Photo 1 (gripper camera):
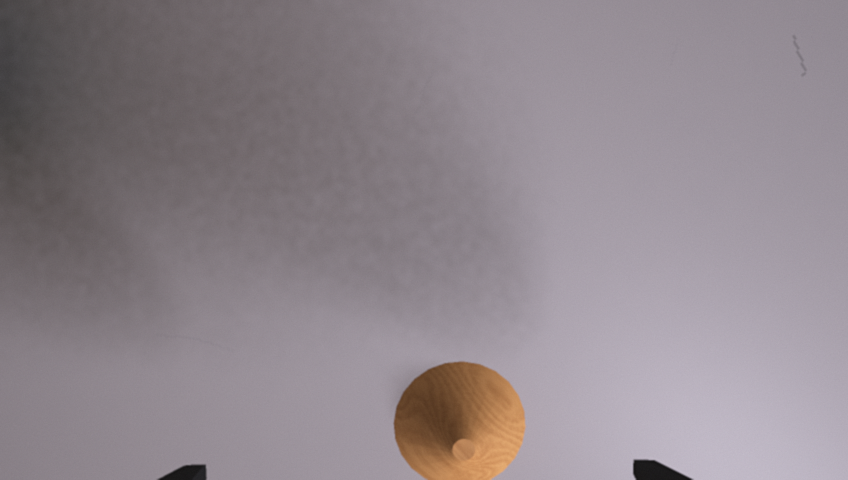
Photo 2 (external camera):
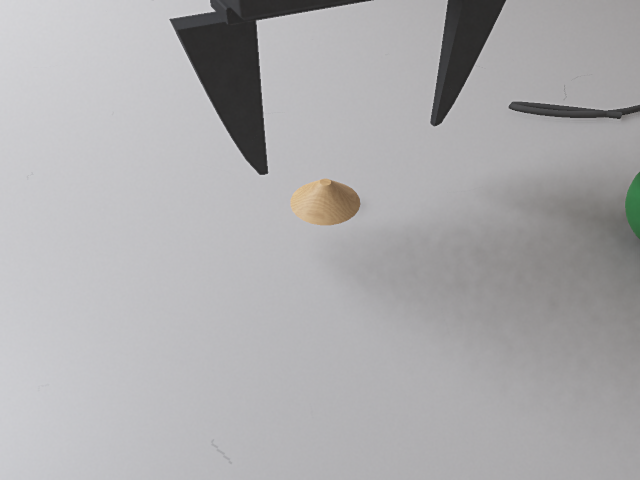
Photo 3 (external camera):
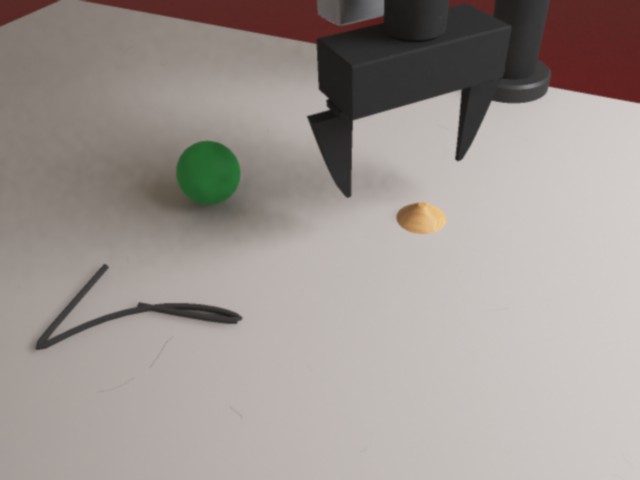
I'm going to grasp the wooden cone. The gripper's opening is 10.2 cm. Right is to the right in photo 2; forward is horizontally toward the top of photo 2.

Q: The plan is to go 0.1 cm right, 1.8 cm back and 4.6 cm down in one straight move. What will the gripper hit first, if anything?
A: The table
